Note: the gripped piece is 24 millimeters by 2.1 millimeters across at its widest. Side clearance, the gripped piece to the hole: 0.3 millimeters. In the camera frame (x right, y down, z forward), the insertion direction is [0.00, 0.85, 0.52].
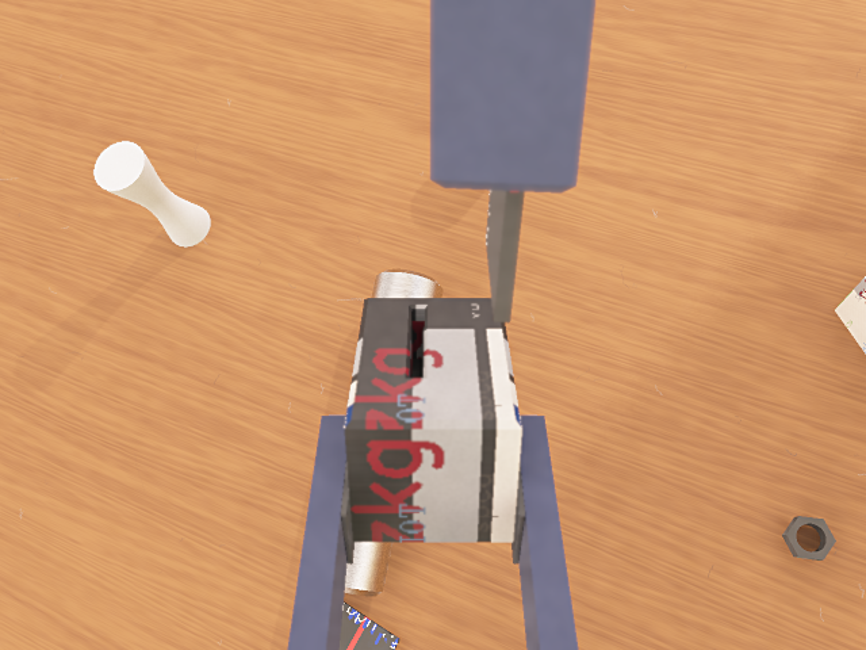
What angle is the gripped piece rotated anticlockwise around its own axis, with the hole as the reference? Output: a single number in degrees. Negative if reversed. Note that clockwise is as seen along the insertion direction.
-1

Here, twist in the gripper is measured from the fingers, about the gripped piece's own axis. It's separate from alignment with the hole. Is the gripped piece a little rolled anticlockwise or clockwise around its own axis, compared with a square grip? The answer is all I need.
Anticlockwise

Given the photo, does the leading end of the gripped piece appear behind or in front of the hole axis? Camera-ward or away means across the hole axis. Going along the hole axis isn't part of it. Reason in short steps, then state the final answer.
Leading end at [496, 278], hole at [417, 338]
Gap along the axis ≈ 27.2 mm
Pushed straight in, it lands at [489, 431]
Its miss has a component of 90.5 px toward the viewer
Scale that way ≈ 3.38 px/mm
Offset = 90.5 / 3.38 = 26.8 mm
Answer: In front

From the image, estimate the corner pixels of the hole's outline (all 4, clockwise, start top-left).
[411, 306], [424, 306], [423, 376], [408, 376]

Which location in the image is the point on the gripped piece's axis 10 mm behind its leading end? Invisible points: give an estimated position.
[503, 211]

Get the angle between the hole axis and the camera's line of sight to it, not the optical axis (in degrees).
58

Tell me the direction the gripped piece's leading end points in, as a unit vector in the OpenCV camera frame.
[-0.04, 0.85, 0.52]
